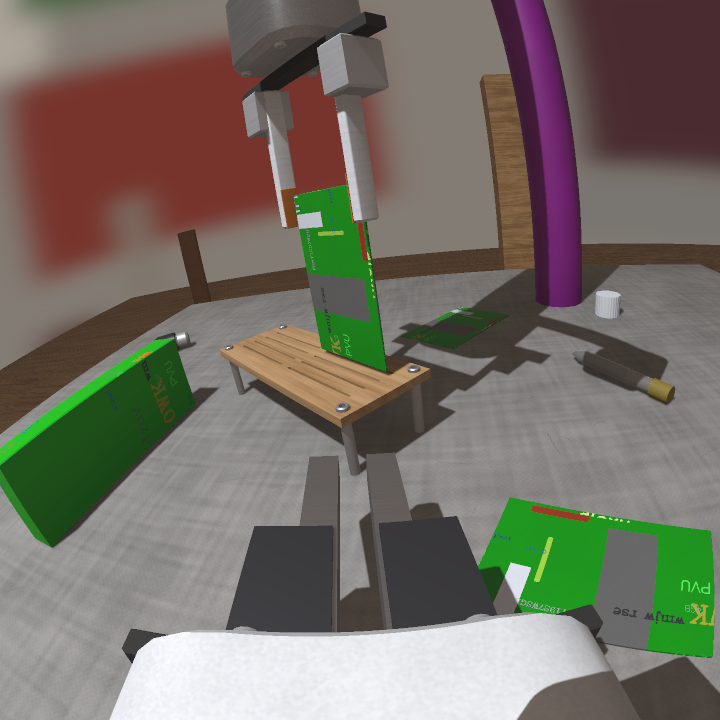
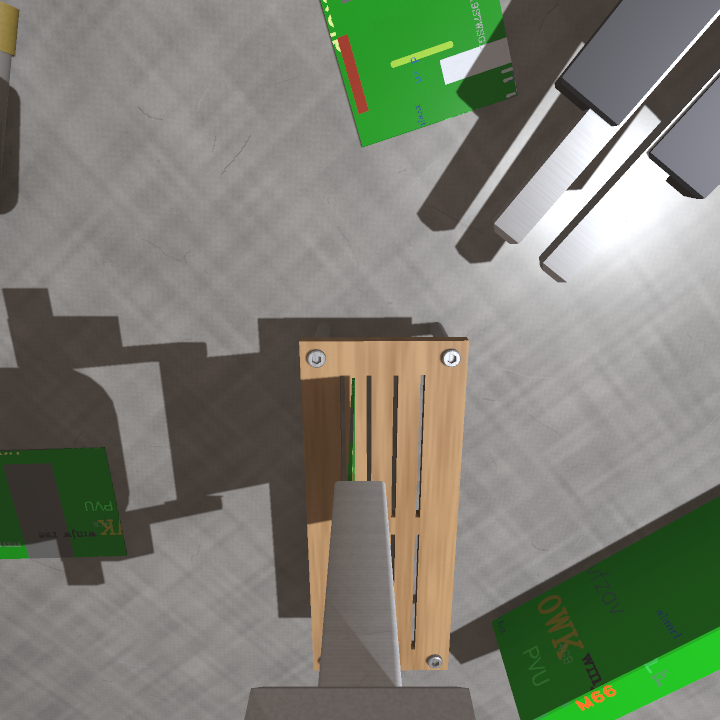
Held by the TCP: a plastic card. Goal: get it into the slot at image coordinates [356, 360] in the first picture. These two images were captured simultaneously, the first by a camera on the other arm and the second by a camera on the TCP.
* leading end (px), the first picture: (351, 359)
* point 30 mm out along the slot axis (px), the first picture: (347, 306)
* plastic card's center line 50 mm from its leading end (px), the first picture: (335, 263)
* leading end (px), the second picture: (353, 452)
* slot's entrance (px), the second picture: (343, 450)
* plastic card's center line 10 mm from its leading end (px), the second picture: (353, 468)
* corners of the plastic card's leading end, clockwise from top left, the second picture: (352, 381), (354, 381), (355, 517), (352, 517)
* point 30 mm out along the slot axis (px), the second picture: (340, 500)
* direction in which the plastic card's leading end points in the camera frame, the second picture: [0.00, -0.33, 0.95]
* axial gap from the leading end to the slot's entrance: 2.7 mm
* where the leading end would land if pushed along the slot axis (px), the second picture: (353, 448)
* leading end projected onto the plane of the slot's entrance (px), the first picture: (352, 363)
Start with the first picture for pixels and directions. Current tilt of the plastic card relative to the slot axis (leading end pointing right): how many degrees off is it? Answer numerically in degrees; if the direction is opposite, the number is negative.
0
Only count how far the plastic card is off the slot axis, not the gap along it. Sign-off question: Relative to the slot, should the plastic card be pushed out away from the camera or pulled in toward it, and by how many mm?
Out away from the camera, 2.5 mm
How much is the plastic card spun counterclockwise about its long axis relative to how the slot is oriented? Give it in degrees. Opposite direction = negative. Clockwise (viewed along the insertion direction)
0
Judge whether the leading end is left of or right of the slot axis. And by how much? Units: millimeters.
left, 2.6 mm
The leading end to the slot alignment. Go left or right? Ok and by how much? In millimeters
right, 2.6 mm
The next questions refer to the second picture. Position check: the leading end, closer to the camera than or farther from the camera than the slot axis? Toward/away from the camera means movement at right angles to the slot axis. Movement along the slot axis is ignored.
closer
